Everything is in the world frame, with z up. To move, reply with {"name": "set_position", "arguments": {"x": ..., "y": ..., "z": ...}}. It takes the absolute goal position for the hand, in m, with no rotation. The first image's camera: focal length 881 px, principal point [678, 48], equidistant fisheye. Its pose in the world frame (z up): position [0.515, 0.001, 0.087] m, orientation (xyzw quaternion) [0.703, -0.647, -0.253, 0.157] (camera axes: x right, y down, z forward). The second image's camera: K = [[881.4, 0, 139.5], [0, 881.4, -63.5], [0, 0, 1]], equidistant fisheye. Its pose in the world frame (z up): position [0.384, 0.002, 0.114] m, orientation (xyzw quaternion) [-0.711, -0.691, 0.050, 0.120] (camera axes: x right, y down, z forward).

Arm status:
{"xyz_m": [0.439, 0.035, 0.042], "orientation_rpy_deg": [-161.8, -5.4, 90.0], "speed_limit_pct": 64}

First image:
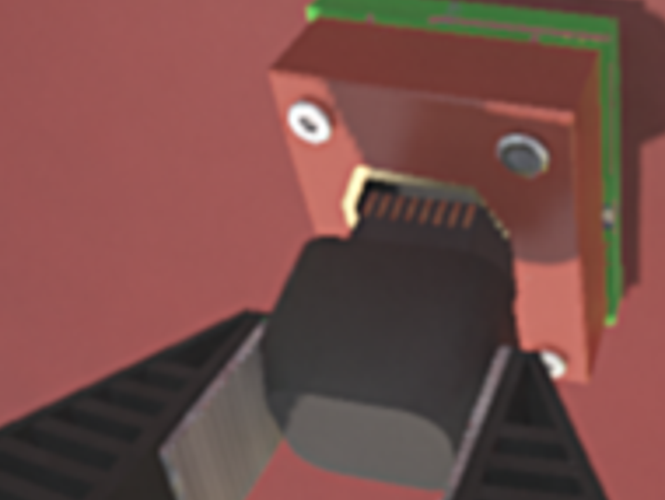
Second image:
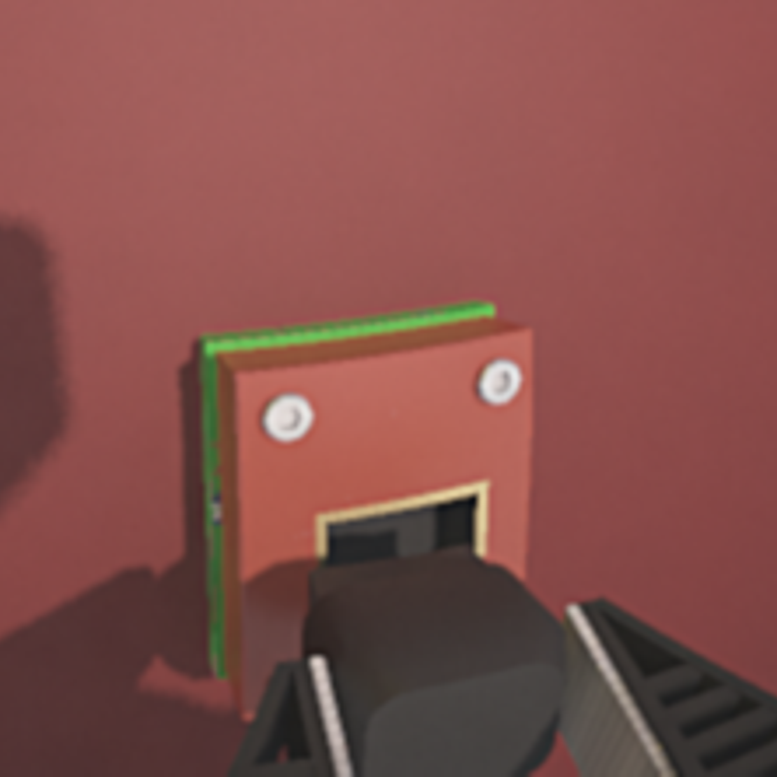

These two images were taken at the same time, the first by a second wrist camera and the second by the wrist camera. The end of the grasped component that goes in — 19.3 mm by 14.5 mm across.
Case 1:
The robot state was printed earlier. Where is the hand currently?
[0.439, 0.035, 0.042]

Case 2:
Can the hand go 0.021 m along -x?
{"name": "set_position", "arguments": {"x": 0.418, "y": 0.035, "z": 0.042}}

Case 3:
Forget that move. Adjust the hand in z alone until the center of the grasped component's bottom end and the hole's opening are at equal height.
{"name": "set_position", "arguments": {"x": 0.439, "y": 0.035, "z": 0.037}}
